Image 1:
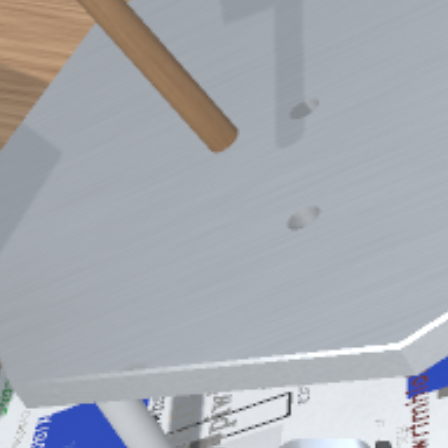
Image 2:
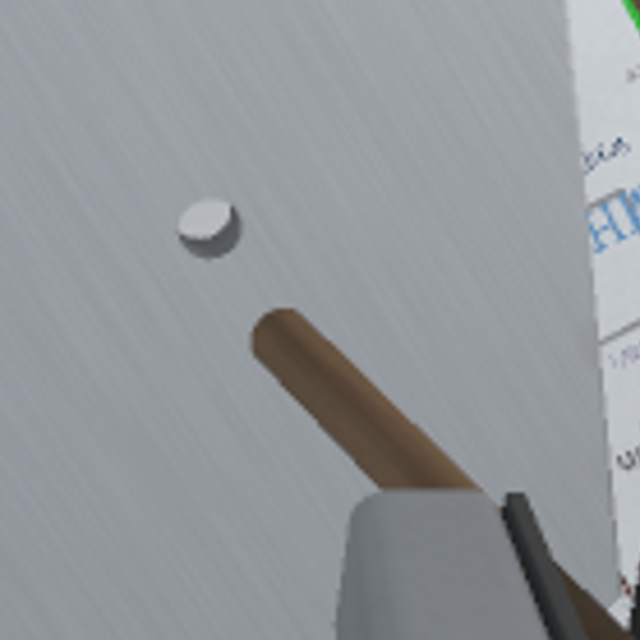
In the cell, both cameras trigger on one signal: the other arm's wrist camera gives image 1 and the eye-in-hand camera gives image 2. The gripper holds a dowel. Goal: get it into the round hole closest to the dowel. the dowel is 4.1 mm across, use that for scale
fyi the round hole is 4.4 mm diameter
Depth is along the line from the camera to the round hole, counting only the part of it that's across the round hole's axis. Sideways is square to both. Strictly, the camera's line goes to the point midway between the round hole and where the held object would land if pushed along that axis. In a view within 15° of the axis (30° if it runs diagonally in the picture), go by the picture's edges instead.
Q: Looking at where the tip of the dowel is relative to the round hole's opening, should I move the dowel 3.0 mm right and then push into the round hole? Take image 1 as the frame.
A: No. Swing the dowel's rear end 8° right and 7° farther from the camera, pivoting on its tip. Then make that move, and push it straight in.

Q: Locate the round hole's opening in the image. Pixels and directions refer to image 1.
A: (303, 217)

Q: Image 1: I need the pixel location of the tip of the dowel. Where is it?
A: (224, 139)

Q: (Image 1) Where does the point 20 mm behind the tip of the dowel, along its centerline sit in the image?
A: (124, 27)

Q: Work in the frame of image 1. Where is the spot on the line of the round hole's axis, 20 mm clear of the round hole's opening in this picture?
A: (223, 90)

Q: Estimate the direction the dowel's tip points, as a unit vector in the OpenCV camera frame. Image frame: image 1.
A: [0.65, 0.63, 0.41]

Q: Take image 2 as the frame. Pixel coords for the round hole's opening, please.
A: (210, 229)

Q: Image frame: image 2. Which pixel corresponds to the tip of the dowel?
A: (280, 337)

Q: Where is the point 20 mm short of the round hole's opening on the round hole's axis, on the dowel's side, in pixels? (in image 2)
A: (265, 339)

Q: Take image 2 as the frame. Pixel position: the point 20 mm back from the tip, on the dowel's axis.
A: (409, 469)

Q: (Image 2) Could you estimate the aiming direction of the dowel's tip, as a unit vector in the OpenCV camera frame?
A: [-0.18, -0.29, 0.94]

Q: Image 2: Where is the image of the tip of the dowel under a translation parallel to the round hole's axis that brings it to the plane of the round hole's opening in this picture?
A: (239, 259)

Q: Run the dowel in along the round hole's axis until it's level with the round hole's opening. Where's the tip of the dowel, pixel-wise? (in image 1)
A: (280, 229)
